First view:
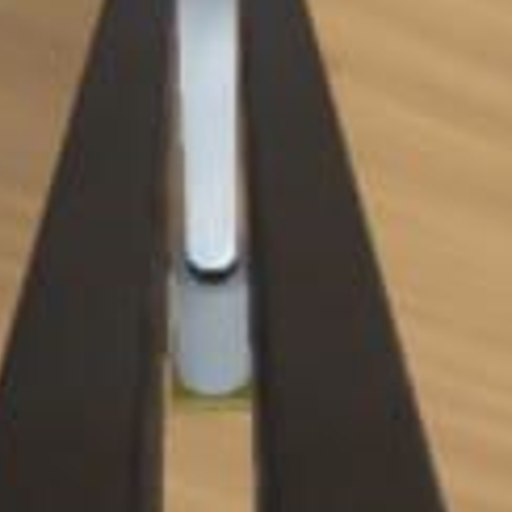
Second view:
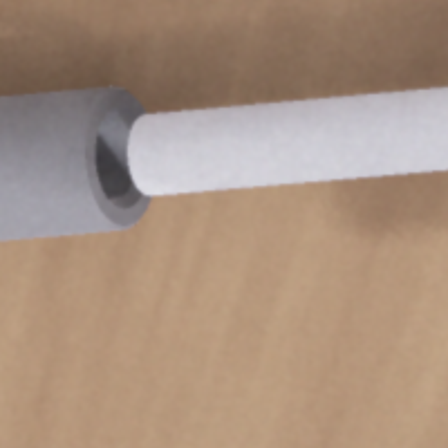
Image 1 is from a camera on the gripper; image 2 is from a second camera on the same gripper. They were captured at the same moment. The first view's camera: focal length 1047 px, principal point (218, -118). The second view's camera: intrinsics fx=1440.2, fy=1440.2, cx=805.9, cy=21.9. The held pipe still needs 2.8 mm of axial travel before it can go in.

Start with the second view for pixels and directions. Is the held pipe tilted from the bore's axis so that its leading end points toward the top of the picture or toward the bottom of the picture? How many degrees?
0°
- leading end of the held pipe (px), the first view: (211, 248)
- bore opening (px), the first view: (211, 259)
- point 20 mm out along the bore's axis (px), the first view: (210, 182)
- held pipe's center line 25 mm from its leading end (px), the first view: (209, 149)
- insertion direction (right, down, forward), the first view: [0.01, 0.84, 0.54]
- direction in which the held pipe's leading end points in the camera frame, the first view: [0.01, 0.84, 0.54]
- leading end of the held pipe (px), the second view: (149, 154)
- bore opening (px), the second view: (123, 157)
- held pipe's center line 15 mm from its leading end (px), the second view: (287, 142)
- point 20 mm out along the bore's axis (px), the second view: (308, 141)
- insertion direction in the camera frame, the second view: [-0.99, 0.09, 0.05]
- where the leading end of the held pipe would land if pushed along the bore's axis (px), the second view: (123, 157)
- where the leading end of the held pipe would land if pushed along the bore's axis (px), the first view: (212, 259)
